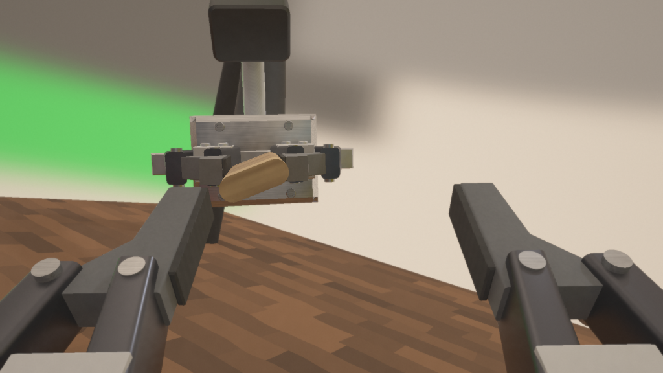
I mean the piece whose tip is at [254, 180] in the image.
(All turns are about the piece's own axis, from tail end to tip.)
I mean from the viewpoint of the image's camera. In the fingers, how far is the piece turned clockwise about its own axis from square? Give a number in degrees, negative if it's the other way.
-20
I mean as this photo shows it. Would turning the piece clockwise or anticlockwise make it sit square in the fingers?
clockwise
